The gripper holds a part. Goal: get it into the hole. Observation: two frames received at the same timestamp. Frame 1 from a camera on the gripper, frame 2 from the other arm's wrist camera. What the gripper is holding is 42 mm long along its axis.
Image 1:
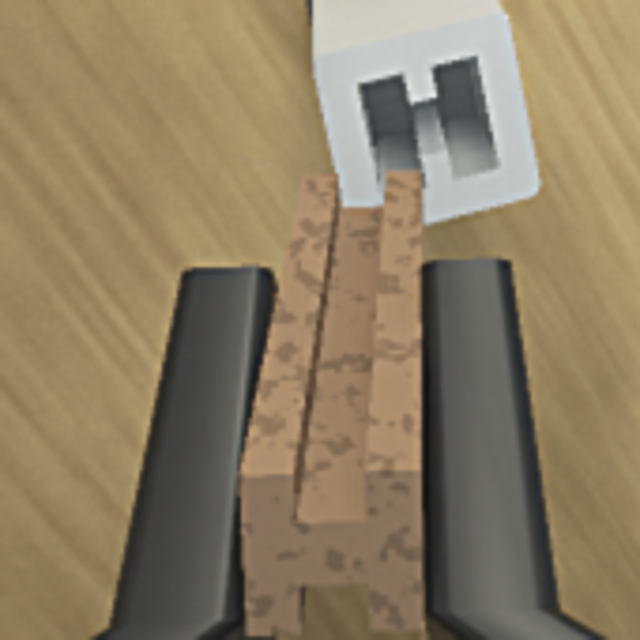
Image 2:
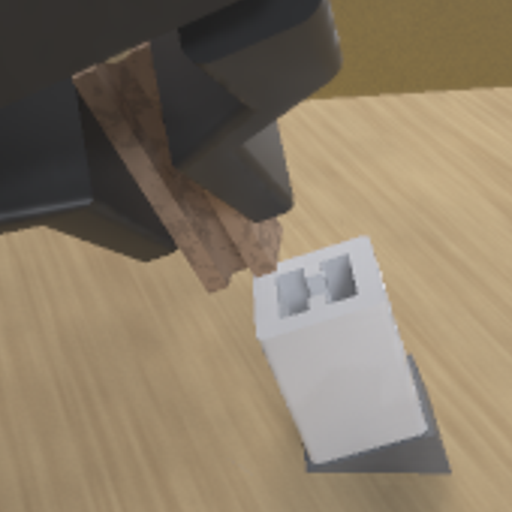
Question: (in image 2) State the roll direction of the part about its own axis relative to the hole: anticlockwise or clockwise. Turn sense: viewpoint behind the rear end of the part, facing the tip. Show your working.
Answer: Across its tip, its midline runs from (214, 272) to (279, 249)
Matched to the hole, that would run from (213, 275) to (279, 246)
So it's rolled about 10° clockwise
Final answer: Clockwise
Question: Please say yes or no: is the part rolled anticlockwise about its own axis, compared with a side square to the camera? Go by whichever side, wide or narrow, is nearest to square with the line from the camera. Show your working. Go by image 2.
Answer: Across its tip, its midline runs from (214, 272) to (279, 249)
Square to the camera, that would run from (214, 279) to (278, 242)
So it's rolled about 24° clockwise
Final answer: No
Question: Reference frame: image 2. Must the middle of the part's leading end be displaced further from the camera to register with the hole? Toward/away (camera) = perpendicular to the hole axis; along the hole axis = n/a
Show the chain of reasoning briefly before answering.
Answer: Image 2: tip at (246, 261), hole at (314, 285)
Image 1: tip at (364, 228), hole at (428, 127)
Let g be the gap along the axis, d the offset away from image 2's camera, and s the offset to the right in image 2
s ≈ -9.9 mm
In image 2 it looks 8.2 mm out along the axis: 0.85 g + 0.53 d + 0.02 s = 8.2
In image 1 it looks 8.3 mm out along the axis: 0.44 g - 0.9 d - 0.09 s = 8.3
Solving: g = 11.5 mm, d = -2.6 mm
Final answer: Yes
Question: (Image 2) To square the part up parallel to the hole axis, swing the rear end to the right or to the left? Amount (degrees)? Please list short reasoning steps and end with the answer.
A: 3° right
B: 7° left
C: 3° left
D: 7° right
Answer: Tip at (246, 261)
30 mm back along its center line: (159, 113)
If it were straight, that would be at (180, 104)
The difference has a component of 22.3 px to the left
At about 6.41 px/mm, that's 22.3 / 6.41 = 3.5 mm
Its rear end leans asin(3.5 / 30) = 7° that way, so its tip points to the right
Final answer: D
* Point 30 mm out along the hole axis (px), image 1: (465, 268)
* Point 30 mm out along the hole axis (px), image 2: (261, 141)
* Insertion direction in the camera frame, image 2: [0.31, 0.74, 0.59]
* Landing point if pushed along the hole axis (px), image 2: (268, 312)
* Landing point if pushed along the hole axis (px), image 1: (359, 176)
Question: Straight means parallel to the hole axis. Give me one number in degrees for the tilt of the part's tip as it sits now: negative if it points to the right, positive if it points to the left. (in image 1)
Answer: -7°
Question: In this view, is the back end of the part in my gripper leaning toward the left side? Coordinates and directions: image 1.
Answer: Yes
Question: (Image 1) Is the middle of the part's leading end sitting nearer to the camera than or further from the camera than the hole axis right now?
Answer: Further
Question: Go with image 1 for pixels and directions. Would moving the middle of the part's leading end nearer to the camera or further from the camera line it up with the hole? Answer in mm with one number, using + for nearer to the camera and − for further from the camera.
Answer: 4.3
